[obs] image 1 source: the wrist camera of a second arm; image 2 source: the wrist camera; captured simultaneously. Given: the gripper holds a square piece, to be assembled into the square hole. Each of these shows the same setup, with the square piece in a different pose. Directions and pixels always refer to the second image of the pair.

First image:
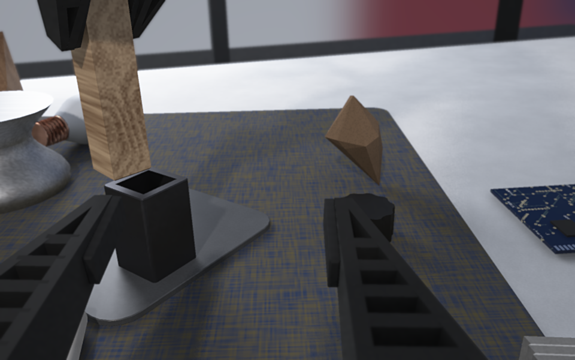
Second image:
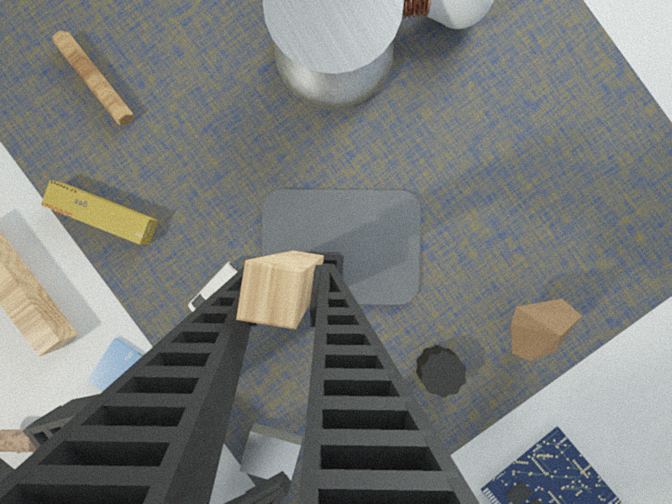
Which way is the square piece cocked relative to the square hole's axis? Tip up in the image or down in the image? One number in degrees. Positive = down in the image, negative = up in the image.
-1
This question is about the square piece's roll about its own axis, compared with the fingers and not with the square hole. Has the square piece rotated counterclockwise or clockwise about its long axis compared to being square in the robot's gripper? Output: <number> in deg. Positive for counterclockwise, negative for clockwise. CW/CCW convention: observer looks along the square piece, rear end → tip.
-9

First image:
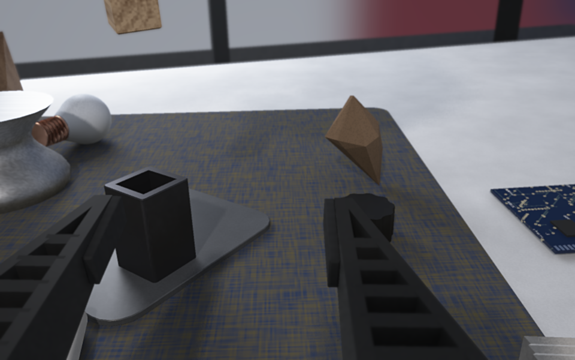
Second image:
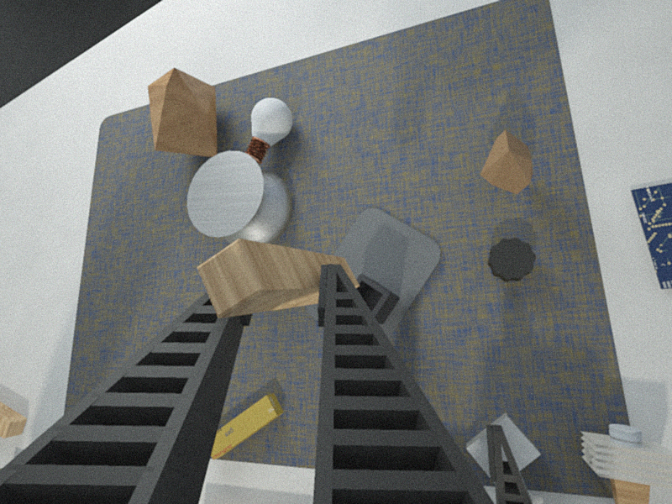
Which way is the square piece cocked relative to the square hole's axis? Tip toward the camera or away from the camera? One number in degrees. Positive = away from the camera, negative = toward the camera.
+2
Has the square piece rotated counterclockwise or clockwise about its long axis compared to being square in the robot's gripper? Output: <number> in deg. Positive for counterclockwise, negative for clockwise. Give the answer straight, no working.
+30

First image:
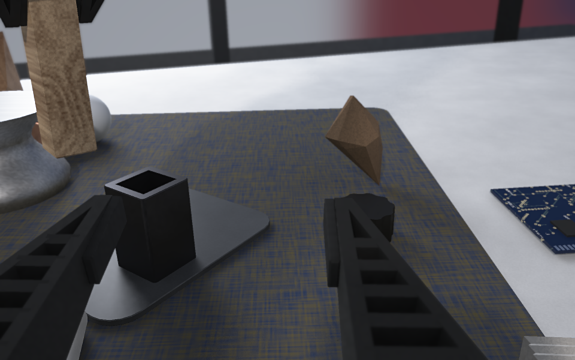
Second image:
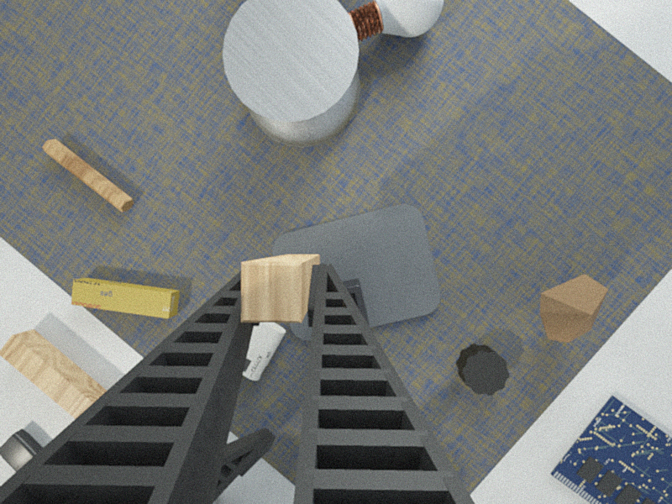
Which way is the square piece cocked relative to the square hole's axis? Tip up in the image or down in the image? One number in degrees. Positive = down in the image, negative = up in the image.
+1
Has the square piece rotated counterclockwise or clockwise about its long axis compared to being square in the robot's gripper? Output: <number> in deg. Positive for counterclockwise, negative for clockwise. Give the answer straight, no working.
0

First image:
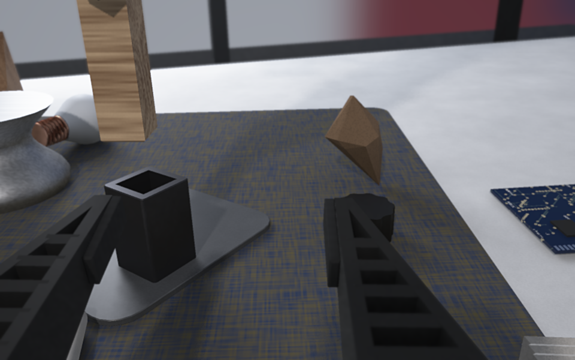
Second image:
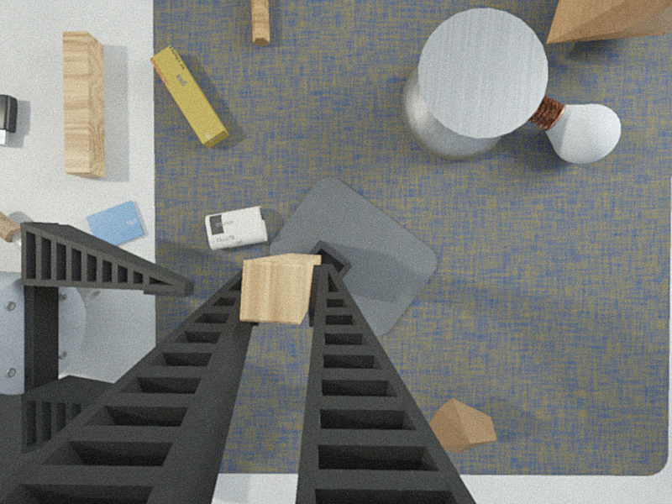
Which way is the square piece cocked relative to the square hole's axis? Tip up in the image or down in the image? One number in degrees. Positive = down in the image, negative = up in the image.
0
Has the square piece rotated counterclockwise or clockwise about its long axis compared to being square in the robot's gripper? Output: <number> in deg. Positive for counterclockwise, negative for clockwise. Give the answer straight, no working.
-3
